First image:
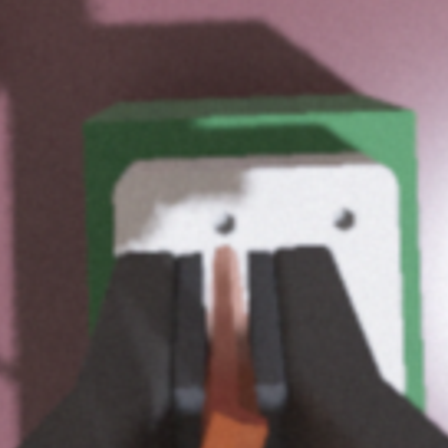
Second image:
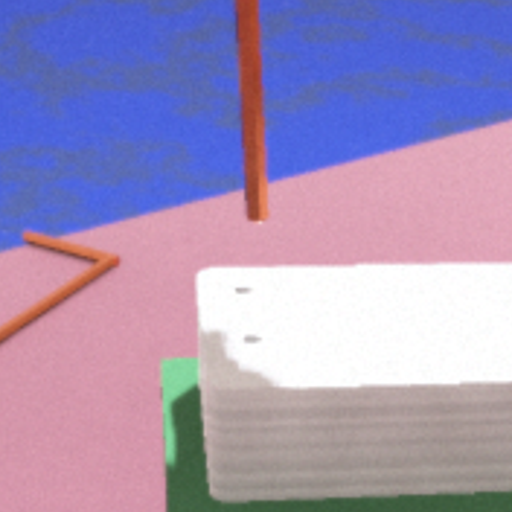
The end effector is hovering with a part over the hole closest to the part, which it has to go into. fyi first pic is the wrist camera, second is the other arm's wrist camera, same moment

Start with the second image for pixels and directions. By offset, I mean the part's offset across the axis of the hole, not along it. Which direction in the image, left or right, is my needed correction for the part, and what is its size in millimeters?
Left, 1.0 mm

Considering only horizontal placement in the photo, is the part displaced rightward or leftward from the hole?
It's displaced rightward.

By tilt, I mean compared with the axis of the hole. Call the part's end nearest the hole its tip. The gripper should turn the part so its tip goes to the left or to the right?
So the tip goes to the left.

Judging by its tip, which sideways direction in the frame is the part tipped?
Right

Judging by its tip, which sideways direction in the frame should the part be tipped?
Left
